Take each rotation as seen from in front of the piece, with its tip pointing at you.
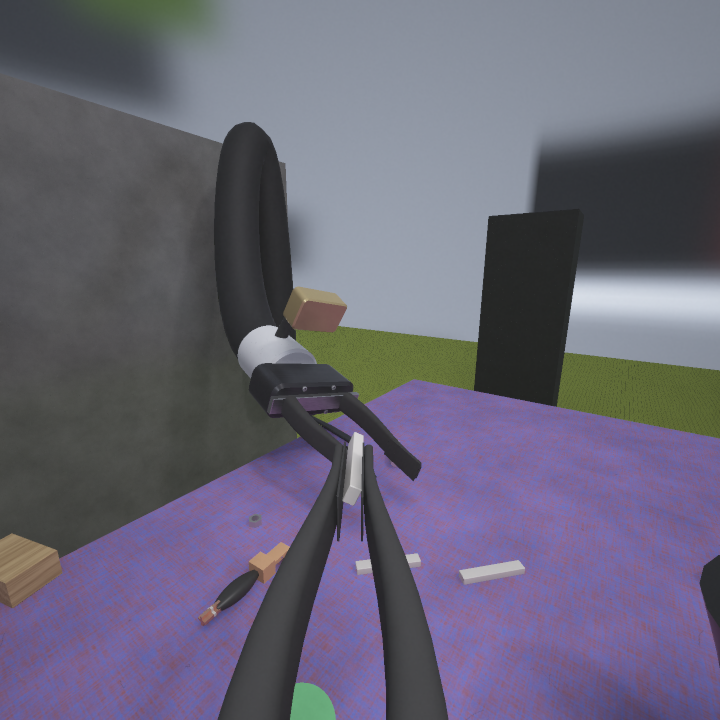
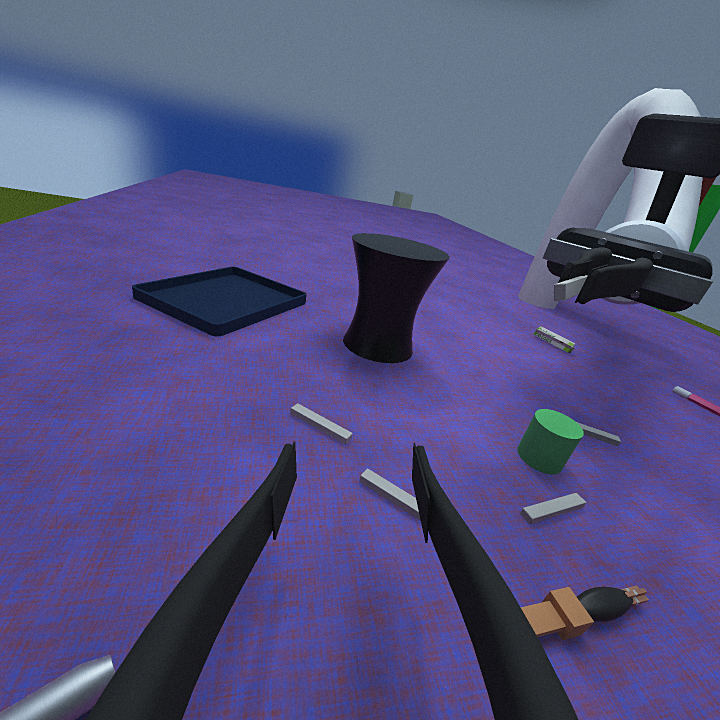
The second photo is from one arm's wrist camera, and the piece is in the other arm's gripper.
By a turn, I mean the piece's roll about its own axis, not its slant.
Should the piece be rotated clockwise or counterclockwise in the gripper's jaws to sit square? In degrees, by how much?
Clockwise, 24 degrees
